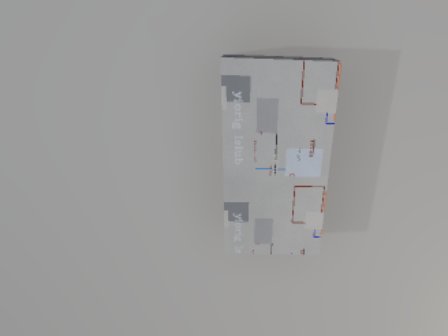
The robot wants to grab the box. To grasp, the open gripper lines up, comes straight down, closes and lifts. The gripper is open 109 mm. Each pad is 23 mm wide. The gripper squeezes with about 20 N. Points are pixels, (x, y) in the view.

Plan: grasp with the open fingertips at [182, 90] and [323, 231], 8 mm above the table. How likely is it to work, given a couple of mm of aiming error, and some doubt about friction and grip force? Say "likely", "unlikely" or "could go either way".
could go either way
